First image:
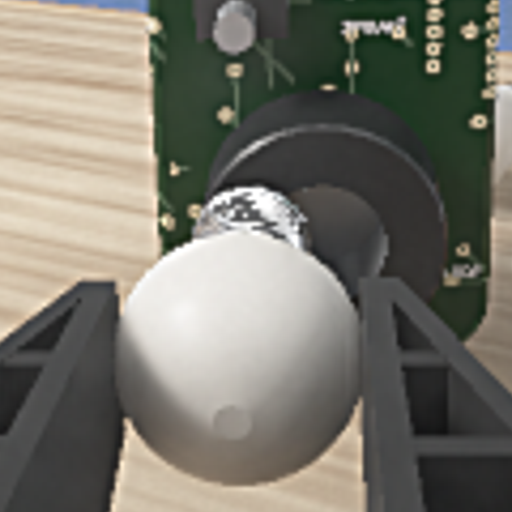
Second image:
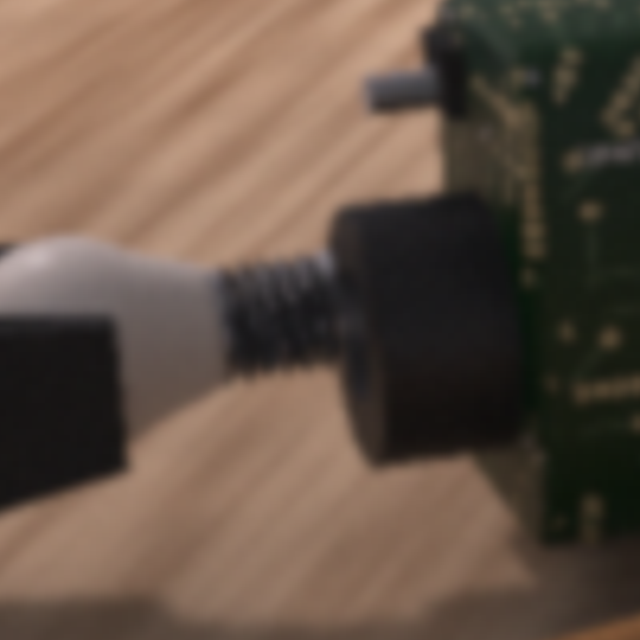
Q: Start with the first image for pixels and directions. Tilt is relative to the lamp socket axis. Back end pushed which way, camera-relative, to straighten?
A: Toward the camera.
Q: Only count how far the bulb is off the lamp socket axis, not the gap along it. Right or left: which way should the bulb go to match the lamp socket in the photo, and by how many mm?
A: Right, 7.1 mm
